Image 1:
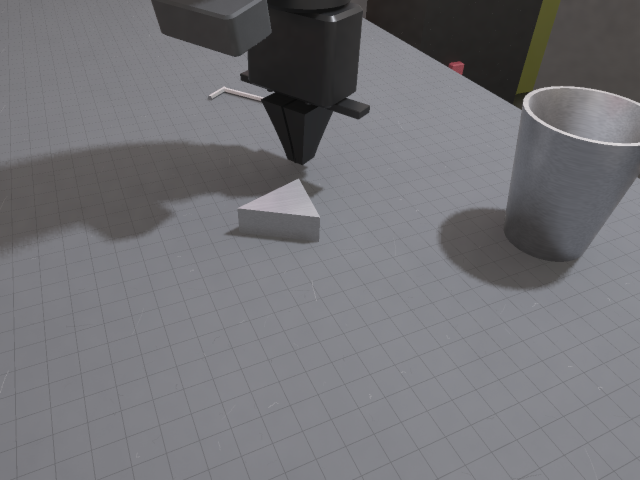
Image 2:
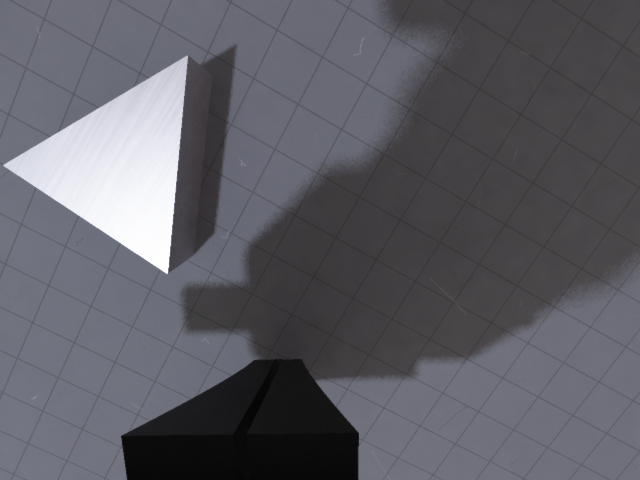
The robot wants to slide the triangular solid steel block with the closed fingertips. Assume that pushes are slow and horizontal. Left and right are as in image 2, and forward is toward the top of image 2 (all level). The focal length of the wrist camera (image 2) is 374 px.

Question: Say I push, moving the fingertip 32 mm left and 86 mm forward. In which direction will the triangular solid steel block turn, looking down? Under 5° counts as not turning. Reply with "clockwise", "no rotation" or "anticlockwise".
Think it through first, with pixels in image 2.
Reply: The push goes from [279, 381] to [155, 94].
In image 2, it goes mostly up.
The center of mass is at [138, 168].
The push's line passes right of the center of mass.
Pushing up, right of the center of mass, turns it counterclockwise.
Answer: anticlockwise

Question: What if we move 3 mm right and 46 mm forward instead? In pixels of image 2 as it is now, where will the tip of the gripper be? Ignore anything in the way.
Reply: [286, 236]
